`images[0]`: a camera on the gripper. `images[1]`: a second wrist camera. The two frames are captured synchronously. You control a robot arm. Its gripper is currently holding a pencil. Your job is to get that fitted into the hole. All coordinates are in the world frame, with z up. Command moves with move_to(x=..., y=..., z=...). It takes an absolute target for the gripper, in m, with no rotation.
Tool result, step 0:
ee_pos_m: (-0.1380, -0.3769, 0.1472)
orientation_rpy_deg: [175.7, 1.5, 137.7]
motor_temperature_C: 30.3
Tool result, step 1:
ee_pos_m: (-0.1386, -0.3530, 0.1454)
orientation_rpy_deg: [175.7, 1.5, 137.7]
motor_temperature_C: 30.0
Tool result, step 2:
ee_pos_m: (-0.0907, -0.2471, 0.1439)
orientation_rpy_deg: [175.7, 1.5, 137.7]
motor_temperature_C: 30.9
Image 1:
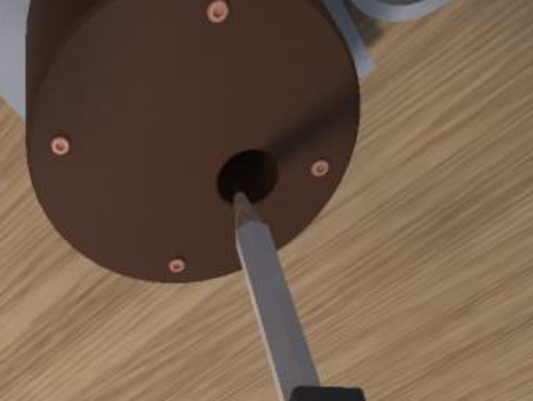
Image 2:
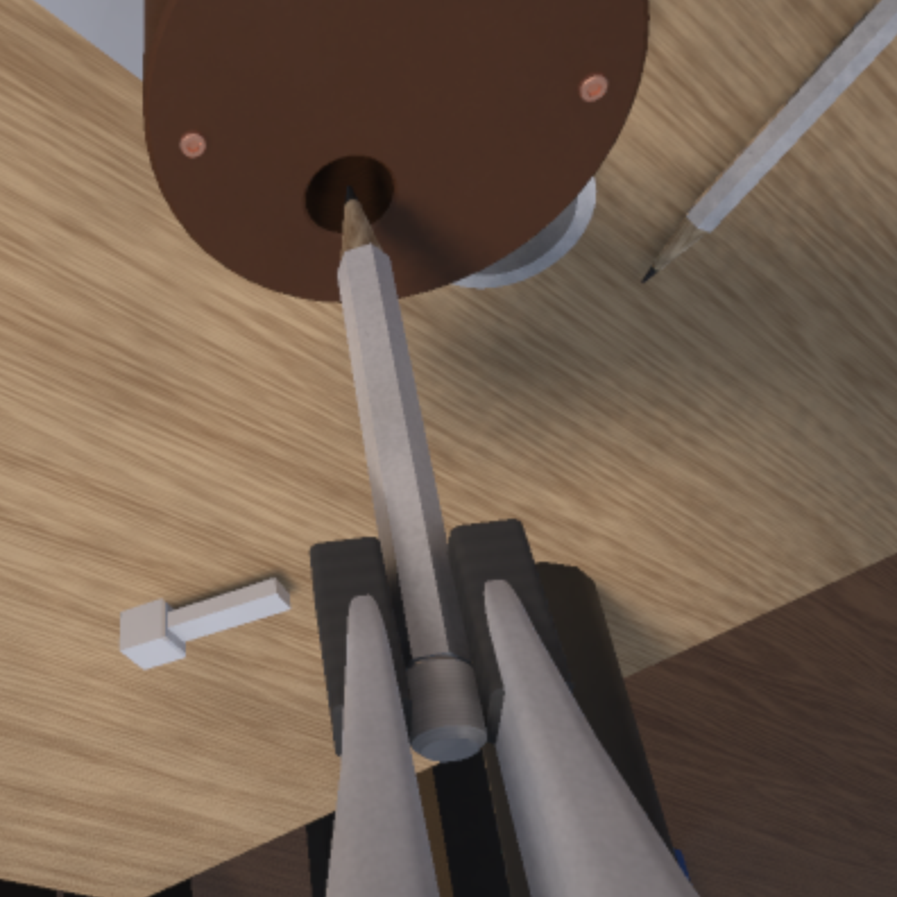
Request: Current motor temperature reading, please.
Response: 30.9 C
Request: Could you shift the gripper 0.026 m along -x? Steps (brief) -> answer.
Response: Now at (-0.0907, -0.2471, 0.1439)
Move by (-0.0260, 0.0000, 0.0000)
x: -0.0907 - 0.0260 = -0.1167
y: -0.2471 + 0.0000 = -0.2471
z: 0.1439 + 0.0000 = 0.1439
Answer: move_to(x=-0.1167, y=-0.2471, z=0.1439)
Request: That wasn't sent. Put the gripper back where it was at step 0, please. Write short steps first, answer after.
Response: Now at (-0.0907, -0.2471, 0.1439)
Move by (-0.0473, -0.1298, 0.0033)
x: -0.0907 - 0.0473 = -0.1380
y: -0.2471 - 0.1298 = -0.3769
z: 0.1439 + 0.0033 = 0.1472
Answer: move_to(x=-0.1380, y=-0.3769, z=0.1472)
